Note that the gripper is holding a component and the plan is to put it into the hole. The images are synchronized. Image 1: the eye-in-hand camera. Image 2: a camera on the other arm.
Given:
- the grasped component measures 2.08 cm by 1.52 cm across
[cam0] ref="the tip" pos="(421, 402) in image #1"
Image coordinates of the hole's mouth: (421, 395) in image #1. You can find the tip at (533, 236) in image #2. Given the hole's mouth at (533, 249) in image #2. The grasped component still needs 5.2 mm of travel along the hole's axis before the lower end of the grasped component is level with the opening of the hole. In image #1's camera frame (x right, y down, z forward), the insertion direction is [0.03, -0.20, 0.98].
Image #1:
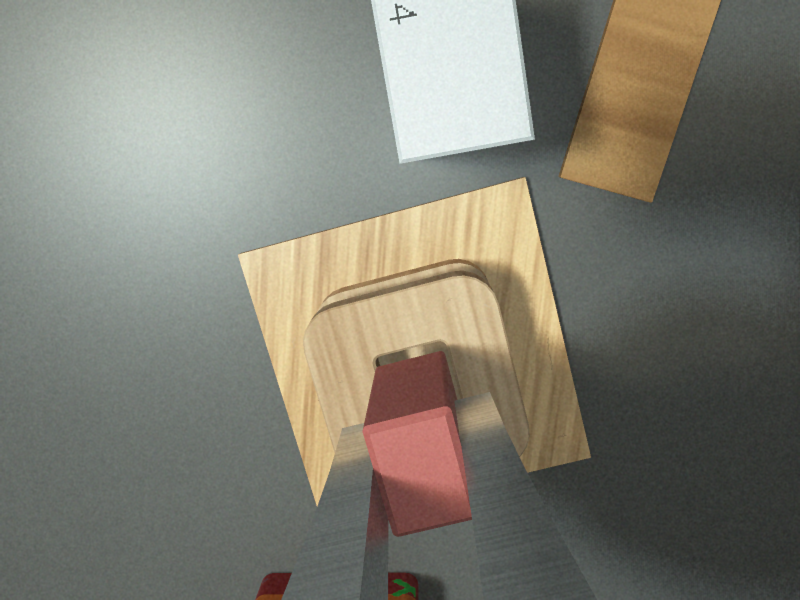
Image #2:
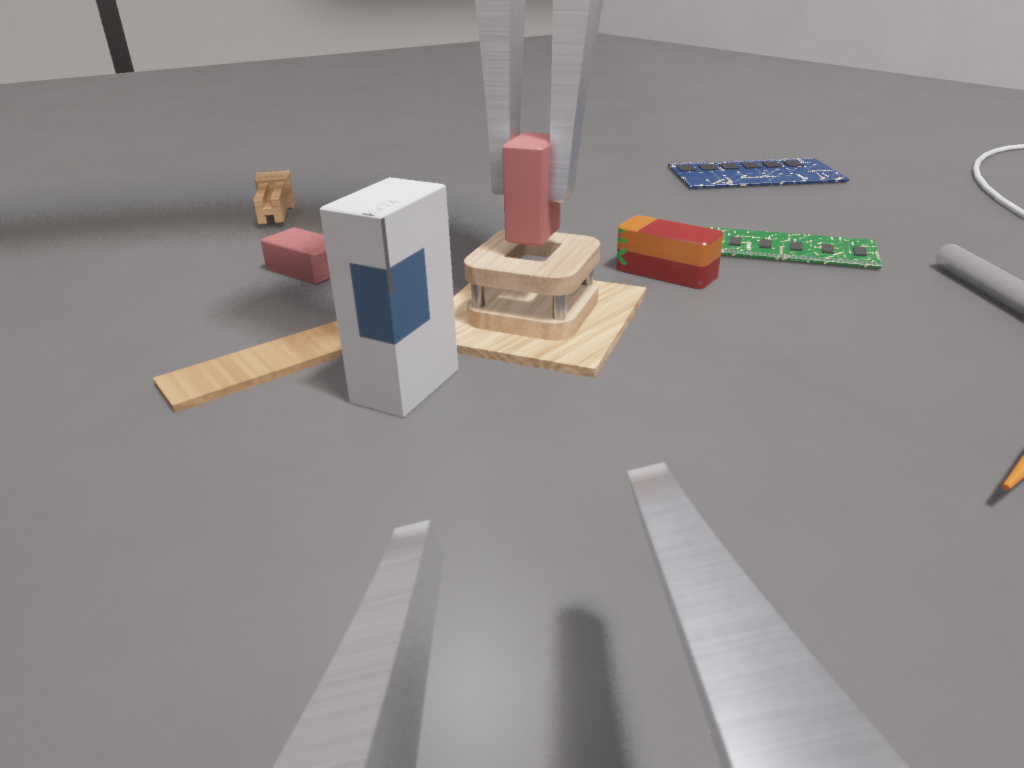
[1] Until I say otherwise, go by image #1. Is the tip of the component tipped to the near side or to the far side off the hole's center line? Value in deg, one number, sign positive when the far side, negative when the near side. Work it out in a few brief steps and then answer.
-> If it were straight, the component would be seen about 19° from end-on
It's seen about 19° from end-on
Its tail end leans 19 - 19 = 0°
Answer: 0
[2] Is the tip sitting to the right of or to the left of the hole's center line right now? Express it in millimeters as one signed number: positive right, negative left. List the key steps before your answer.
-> Tip at (421, 402), hole at (421, 395)
Gap along the axis ≈ 5.2 mm
Pushed straight in, it lands at (421, 394)
Its miss has a component of 0.3 px left
Scale that way ≈ 4.53 px/mm
Offset = 0.3 / 4.53 = 0.1 mm
Answer: -0.1
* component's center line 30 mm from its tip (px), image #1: (421, 460)
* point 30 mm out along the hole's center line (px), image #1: (421, 449)
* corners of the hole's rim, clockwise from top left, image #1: (373, 358), (445, 340), (469, 431), (399, 448)
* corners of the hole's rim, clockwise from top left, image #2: (503, 256), (524, 237), (562, 242), (543, 261)
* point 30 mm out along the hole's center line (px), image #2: (532, 170)
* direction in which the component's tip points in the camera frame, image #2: [0.02, 0.86, 0.51]
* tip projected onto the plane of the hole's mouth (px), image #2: (533, 249)
